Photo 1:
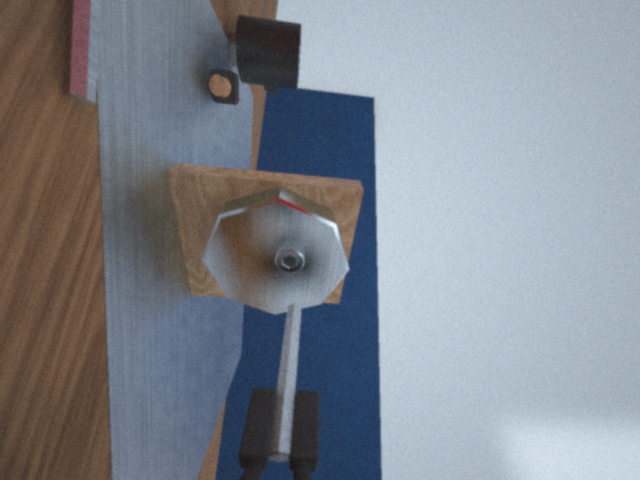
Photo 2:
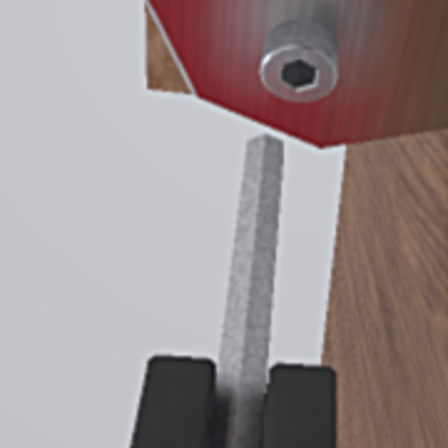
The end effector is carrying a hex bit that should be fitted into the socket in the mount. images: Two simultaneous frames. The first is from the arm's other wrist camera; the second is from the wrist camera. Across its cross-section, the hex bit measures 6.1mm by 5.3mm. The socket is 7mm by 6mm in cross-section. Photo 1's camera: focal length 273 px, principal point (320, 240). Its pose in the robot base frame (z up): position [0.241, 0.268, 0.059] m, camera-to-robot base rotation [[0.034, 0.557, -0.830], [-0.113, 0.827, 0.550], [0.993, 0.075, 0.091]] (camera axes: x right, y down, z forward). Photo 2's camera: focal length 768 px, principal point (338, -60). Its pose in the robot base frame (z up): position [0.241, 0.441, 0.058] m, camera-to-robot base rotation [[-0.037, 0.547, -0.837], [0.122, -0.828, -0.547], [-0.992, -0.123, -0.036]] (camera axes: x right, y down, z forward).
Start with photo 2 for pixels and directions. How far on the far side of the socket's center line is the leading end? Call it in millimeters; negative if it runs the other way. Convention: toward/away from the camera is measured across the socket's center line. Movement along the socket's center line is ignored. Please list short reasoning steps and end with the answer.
Photo 2: leading end at (266, 145), socket at (298, 75)
Photo 1: leading end at (294, 307), socket at (289, 261)
Let g be the gap along the axis, d the offset away from photo 2's camera, and s the offset to the right in photo 2
s ≈ -3.7 mm
In photo 2 it looks 10.5 mm out along the axis: 0.69 g + 0.73 d + 0.01 s = 10.5
In photo 1 it looks 18.3 mm out along the axis: 0.62 g - 0.78 d + 0.01 s = 18.3
Solving: g = 21.8 mm, d = -6.2 mm
Answer: -6.2
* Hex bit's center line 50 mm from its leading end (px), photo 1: (279, 457)
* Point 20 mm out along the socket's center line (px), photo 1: (286, 293)
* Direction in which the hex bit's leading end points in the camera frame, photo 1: [0.00, -0.55, 0.83]
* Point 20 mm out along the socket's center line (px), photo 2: (288, 166)
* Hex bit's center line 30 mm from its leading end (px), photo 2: (244, 349)
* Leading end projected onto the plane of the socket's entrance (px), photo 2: (280, 47)
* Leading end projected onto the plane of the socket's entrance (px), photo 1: (296, 272)
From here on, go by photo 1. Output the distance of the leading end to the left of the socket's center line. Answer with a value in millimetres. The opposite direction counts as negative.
-3.6
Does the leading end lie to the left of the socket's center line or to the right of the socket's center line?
Right
